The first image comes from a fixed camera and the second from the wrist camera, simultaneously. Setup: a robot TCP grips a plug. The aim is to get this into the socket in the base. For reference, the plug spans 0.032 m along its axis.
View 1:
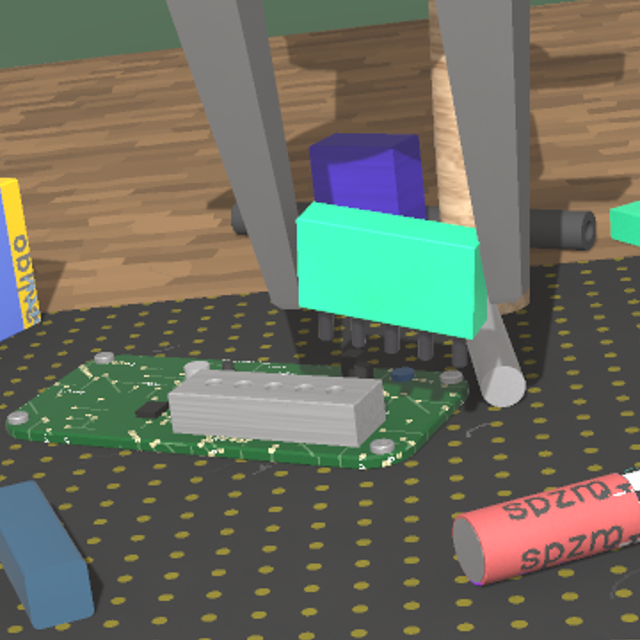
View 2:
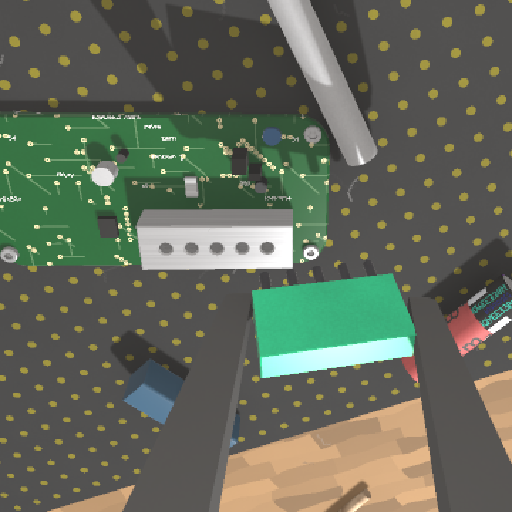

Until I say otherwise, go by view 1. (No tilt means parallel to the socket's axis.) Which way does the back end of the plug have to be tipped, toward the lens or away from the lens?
Away from the lens

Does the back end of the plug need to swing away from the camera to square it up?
Yes

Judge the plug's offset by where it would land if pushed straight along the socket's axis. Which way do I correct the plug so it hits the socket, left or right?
left

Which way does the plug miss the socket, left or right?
right

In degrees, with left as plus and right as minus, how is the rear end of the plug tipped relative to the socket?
-4°

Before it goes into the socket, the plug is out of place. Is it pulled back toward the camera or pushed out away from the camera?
Pulled back

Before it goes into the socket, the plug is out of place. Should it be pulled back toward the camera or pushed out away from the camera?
Pushed out

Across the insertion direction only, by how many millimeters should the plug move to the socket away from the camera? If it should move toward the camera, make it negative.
+14.6 mm
